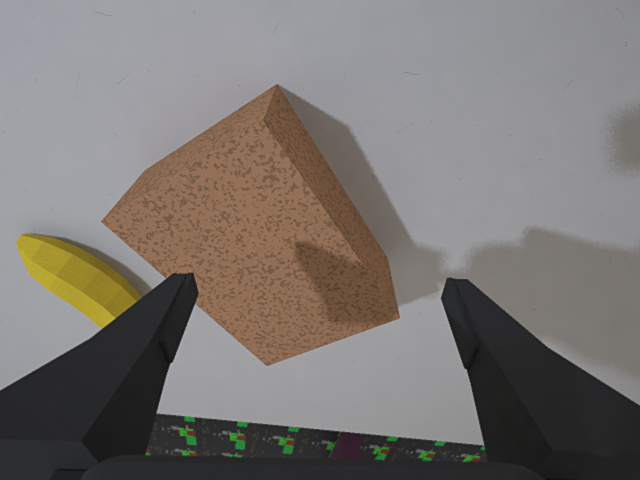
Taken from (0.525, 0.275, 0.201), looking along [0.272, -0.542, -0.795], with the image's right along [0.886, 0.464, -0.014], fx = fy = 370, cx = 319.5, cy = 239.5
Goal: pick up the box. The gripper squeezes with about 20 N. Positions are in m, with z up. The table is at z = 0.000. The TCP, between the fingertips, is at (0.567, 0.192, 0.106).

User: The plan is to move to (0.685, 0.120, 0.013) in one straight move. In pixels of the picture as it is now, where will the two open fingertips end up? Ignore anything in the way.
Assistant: (357, 311) and (475, 313)

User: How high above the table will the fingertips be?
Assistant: 0.013 m

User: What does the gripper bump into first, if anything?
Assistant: The box

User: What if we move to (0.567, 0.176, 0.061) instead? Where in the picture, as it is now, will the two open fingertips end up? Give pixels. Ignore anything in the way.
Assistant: (213, 237) and (398, 241)

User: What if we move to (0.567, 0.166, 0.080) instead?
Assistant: (196, 278) and (391, 282)

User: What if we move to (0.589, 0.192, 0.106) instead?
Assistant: (255, 303) and (491, 308)

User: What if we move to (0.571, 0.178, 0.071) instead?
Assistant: (217, 251) and (410, 255)

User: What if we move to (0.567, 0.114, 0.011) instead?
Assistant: (203, 258) and (333, 260)

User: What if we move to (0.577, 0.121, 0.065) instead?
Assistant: (198, 318) and (356, 321)

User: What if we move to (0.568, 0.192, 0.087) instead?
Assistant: (211, 249) and (432, 254)

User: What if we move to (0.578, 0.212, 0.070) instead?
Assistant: (261, 200) and (474, 204)
